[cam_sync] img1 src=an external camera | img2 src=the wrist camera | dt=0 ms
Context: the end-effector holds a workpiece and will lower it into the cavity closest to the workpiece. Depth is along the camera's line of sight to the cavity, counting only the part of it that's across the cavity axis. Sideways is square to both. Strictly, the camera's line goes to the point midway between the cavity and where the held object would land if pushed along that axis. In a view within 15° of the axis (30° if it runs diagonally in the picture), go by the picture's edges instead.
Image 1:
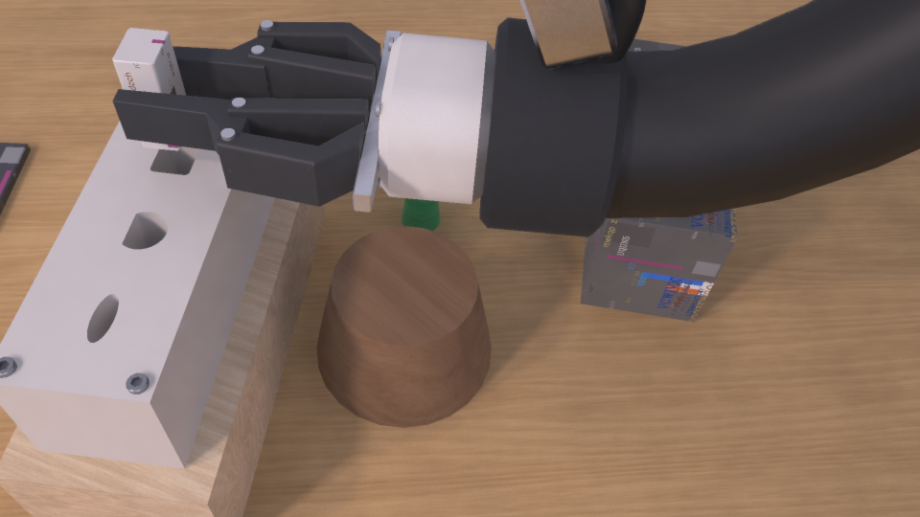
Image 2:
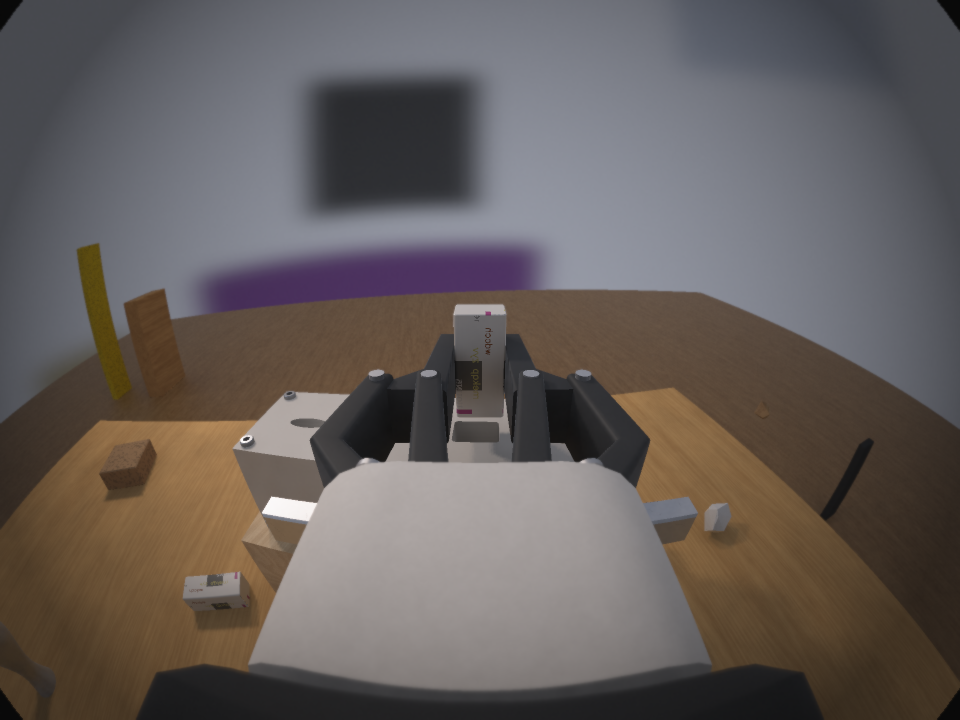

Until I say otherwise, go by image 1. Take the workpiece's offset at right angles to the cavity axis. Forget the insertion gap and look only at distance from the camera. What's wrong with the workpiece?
Too far from the camera.
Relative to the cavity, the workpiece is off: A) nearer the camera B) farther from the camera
B
